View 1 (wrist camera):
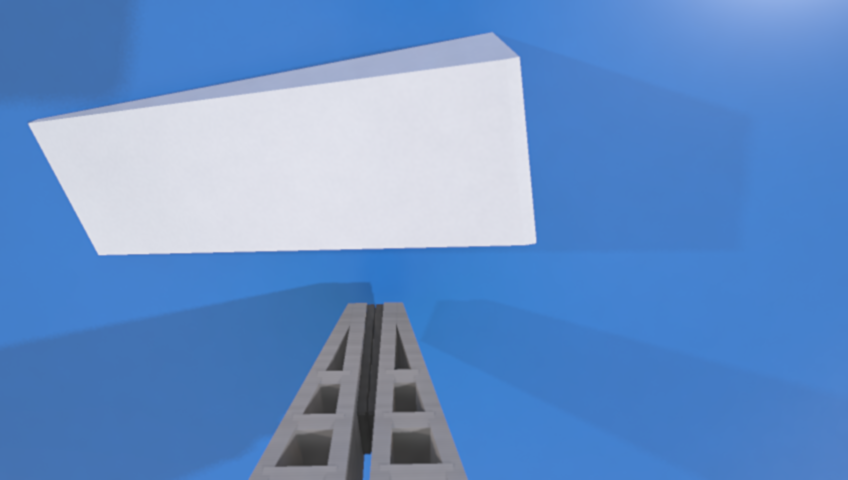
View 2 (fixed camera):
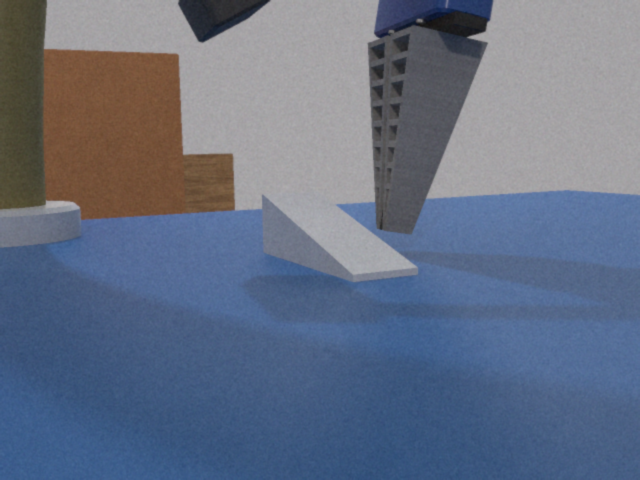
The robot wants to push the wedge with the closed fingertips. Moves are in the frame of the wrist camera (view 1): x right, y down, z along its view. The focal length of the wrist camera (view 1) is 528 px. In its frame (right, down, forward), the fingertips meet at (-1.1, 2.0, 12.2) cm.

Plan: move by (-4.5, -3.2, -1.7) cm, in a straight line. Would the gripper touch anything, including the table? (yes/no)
yes
